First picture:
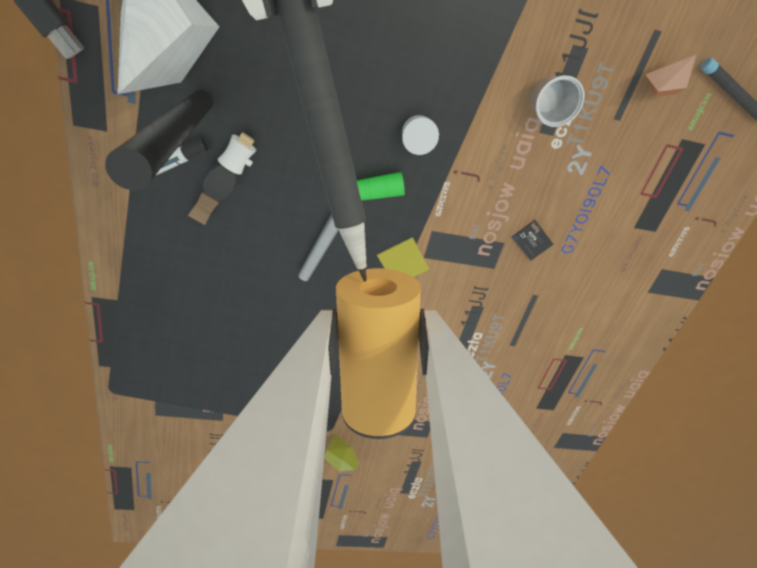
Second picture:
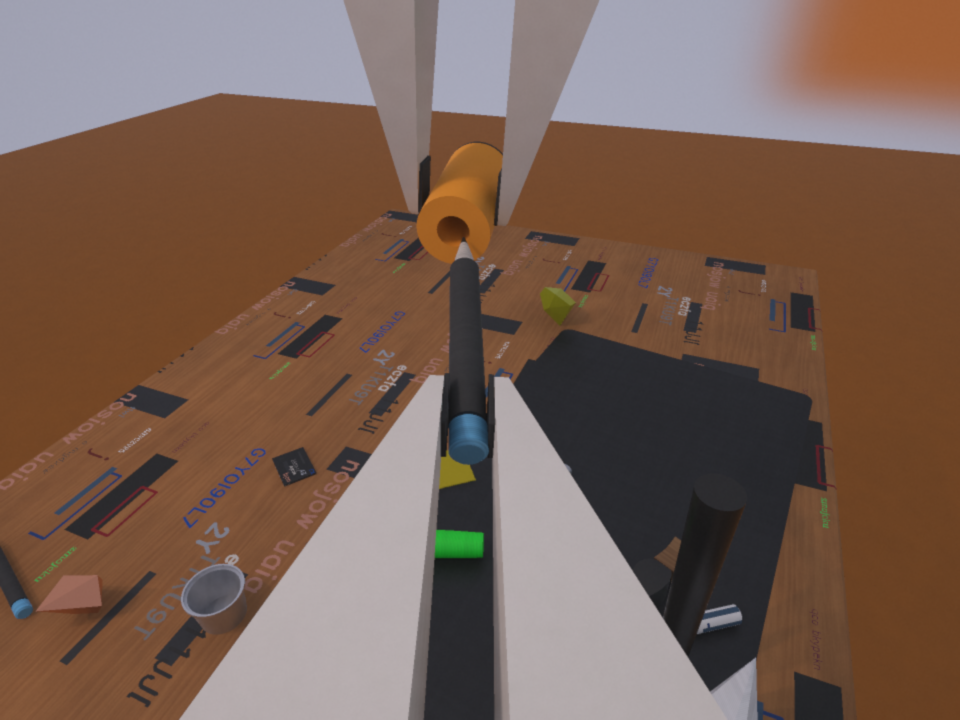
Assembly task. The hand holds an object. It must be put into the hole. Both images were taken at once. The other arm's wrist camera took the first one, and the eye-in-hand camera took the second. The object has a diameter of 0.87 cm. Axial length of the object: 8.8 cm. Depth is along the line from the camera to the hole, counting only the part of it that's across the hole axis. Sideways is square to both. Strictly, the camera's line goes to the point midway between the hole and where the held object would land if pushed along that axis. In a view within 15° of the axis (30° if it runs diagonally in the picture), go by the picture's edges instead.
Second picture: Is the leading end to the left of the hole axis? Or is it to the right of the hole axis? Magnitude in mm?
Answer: right, 4.0 mm
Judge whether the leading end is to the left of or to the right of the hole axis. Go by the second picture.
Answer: right
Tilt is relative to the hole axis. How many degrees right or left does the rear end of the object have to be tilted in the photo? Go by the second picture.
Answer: 12° left.
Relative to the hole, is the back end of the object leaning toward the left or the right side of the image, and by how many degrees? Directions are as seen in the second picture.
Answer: Toward the right side, 12 degrees
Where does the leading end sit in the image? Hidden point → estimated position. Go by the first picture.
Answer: (365, 281)
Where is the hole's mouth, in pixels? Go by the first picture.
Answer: (378, 286)
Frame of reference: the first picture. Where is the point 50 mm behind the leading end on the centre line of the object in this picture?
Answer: (319, 99)
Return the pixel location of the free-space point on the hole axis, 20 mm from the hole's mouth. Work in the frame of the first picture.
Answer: (378, 220)
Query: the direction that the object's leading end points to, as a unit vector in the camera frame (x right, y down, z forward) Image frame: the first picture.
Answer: [0.21, 0.88, 0.42]
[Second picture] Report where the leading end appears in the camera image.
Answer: (463, 238)
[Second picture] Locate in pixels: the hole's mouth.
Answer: (453, 231)
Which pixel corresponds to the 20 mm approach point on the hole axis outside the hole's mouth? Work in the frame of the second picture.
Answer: (438, 263)
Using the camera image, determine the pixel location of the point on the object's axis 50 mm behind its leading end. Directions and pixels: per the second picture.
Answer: (466, 339)
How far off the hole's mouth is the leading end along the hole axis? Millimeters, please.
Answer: 1.2 mm
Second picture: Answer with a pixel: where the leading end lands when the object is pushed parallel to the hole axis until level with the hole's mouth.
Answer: (464, 236)
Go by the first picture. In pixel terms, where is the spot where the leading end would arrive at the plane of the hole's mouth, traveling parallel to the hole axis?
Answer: (365, 284)
